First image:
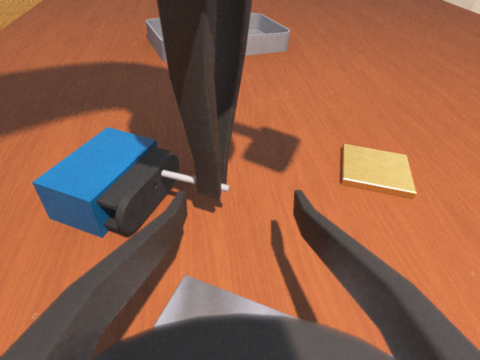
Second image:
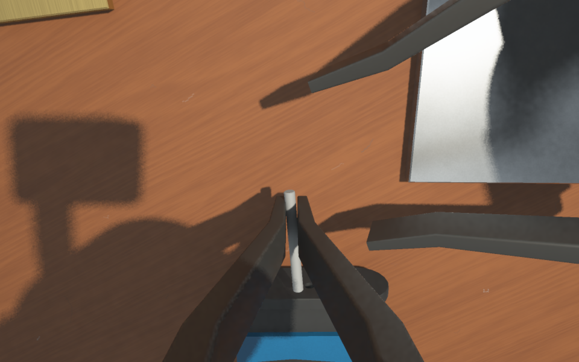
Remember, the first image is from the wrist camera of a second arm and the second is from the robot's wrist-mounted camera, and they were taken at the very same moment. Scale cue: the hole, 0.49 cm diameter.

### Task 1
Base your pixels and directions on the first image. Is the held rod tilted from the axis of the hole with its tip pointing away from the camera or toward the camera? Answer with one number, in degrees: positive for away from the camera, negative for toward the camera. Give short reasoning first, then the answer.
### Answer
If it were straight, the held rod would be seen about 63° from end-on
It's seen about 67° from end-on
Its rear end leans 67 - 63 = 4° away from the camera, so its tip points toward the camera
Answer: -4

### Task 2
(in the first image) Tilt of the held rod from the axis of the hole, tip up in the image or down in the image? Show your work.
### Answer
Tip at [162, 173]
30 mm back along its center line: [204, 182]
If it were straight, that would be at [202, 184]
The difference has a component of 2.3 px up in the image
At about 1.51 px/mm, that's 2.3 / 1.51 = 1.5 mm
Its rear end leans asin(1.5 / 30) = 3° that way, so its tip points down in the image
Answer: Down

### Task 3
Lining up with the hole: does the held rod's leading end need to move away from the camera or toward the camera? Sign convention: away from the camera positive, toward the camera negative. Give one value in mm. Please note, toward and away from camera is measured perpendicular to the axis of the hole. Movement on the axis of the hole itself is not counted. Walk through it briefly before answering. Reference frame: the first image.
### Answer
The first image: tip at [162, 173], hole at [155, 186]
The second image: tip at [298, 290], hole at [309, 285]
Let g be the gap along the axis, d the offset away from the first image's camera, and s the offset downward in the first image
s ≈ -9.9 mm
In the first image it looks 1.7 mm out along the axis: 0.89 g + 0.46 d + 0.01 s = 1.7
In the second image it looks -5.0 mm across the axis (right is positive): -0.73 d + 0.68 s = -5.0
Solving: g = 3.2 mm, d = -2.4 mm
Answer: 2.4
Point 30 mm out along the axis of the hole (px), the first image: [194, 198]
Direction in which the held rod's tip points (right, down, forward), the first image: [-0.96, -0.22, 0.17]
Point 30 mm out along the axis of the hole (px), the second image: [309, 227]
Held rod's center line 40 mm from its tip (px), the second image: [290, 207]
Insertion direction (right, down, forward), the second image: [0.01, 0.95, 0.33]
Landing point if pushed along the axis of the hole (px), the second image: [298, 296]
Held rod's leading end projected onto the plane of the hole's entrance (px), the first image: [158, 171]

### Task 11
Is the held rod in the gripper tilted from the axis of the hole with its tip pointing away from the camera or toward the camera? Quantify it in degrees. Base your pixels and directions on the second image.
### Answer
0°

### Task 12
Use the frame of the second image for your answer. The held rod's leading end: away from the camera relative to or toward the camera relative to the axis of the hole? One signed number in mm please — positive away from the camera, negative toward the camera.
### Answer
-8.8

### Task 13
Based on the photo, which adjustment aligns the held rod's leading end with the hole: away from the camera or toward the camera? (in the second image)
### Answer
Away
